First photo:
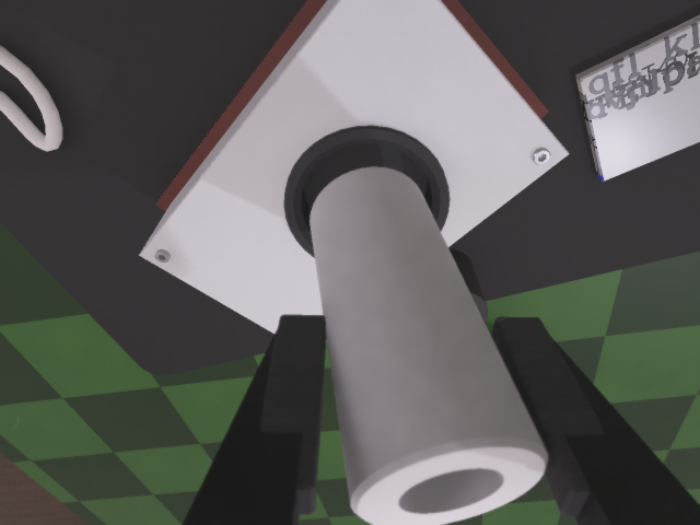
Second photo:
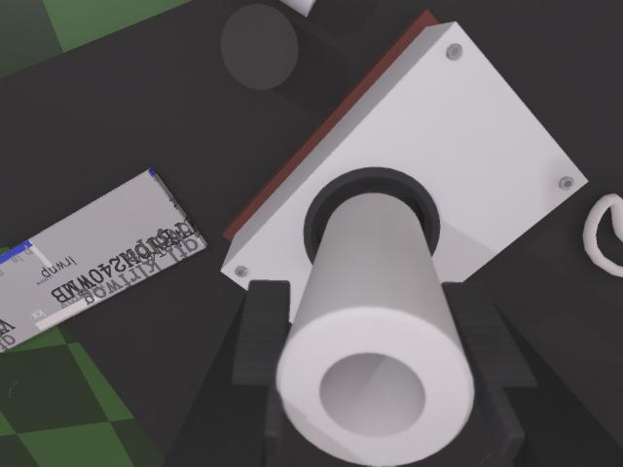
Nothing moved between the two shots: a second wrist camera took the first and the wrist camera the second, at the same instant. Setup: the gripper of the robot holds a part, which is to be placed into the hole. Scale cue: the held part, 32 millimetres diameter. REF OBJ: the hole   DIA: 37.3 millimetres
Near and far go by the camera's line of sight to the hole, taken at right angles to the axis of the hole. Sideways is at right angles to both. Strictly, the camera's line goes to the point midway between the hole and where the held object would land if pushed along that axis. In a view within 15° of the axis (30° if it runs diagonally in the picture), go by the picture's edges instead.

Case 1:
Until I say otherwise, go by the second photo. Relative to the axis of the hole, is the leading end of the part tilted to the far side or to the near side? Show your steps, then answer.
Leading end at [372, 240]
50 mm back along its center line: [372, 321]
If it were straight, that would be at [406, 339]
The difference has a component of 24.2 px to the near side
At about 3.71 px/mm, that's 24.2 / 3.71 = 6.5 mm
Its back end leans asin(6.5 / 50) = 7° that way, so its leading end points to the far side
=> Far side
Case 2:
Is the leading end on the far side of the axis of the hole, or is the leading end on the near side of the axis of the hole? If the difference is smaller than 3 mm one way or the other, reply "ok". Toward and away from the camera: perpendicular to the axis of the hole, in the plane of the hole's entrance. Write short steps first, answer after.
The second photo: leading end at [372, 240], hole at [371, 235]
The first photo: leading end at [367, 218], hole at [366, 209]
Let g be the gap along the axis, d the offset away from the second photo's camera, and s the offset to the right in the second photo
s ≈ -0.1 mm
In the second photo it looks 1.6 mm out along the axis: 0.44 g + 0.9 d = 1.6
In the first photo it looks 2.5 mm out along the axis: 0.52 g - 0.82 d + 0.23 s = 2.5
Solving: g = 4.3 mm, d = -0.3 mm
=> ok
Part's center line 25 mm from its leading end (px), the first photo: [387, 282]
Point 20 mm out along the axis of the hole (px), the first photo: [369, 251]
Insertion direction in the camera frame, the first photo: [0.00, -0.62, 0.79]
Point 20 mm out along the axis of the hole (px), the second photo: [381, 263]
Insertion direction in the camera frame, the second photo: [0.00, -0.42, 0.91]
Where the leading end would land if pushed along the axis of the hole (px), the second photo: [370, 234]
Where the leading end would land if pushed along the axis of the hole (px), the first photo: [367, 210]
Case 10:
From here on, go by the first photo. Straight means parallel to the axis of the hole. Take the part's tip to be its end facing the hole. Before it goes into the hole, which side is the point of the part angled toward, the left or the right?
It's angled toward the left.
